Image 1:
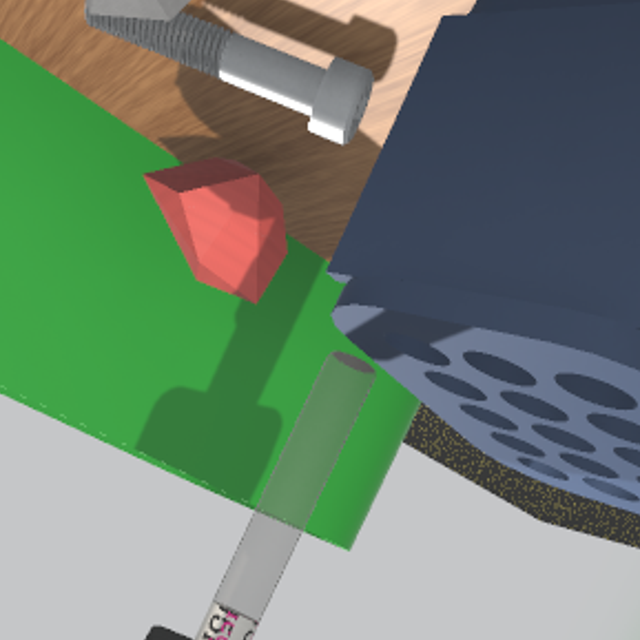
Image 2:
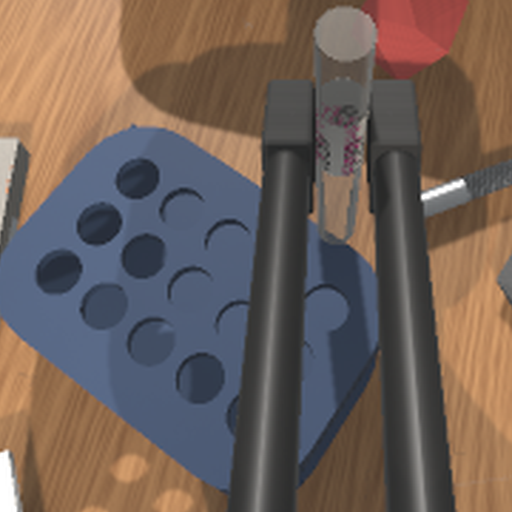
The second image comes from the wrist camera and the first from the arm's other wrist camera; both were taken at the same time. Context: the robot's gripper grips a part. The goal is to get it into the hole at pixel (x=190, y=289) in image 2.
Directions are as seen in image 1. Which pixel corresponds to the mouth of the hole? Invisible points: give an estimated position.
[563, 438]
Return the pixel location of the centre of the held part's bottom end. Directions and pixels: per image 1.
[353, 362]
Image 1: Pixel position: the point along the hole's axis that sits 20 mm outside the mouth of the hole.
[508, 547]
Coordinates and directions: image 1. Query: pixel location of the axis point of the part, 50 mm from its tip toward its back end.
[231, 621]
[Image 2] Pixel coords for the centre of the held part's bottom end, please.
[335, 227]
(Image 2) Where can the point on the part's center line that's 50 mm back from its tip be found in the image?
[339, 150]
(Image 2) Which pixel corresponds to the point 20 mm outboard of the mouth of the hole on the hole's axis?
[177, 265]
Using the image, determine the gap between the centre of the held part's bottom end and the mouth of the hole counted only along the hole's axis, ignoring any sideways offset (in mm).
2.0 mm
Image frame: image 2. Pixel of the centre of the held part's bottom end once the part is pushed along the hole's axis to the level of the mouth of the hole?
[335, 230]
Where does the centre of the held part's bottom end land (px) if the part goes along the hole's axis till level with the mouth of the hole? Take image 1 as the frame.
[358, 351]
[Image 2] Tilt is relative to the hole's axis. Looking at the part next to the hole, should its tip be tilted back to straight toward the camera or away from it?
Its tip should be tilted back toward the camera.
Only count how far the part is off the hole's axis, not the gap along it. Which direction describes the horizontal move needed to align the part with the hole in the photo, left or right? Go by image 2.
Left
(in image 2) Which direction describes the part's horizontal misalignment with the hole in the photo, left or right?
Right
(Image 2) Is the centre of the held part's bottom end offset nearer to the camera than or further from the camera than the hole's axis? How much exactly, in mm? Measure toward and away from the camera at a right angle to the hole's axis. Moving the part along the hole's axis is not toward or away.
further, 5.0 mm
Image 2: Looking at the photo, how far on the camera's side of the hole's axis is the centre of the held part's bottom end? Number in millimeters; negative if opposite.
-5.0
